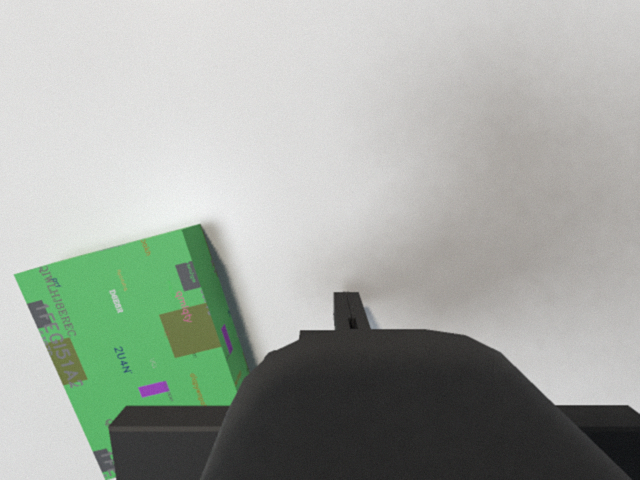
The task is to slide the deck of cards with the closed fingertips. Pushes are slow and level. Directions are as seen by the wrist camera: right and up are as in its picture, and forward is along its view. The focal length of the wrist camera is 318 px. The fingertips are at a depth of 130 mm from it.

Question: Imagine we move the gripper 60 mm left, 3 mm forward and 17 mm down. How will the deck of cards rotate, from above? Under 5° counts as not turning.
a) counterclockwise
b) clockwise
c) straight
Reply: c

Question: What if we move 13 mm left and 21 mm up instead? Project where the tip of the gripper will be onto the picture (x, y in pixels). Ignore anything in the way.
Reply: (313, 250)

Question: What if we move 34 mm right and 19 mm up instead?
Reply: (427, 255)

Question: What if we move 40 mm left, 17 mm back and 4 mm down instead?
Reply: (235, 322)

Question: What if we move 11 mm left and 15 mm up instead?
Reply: (319, 267)

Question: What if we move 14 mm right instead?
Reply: (379, 302)
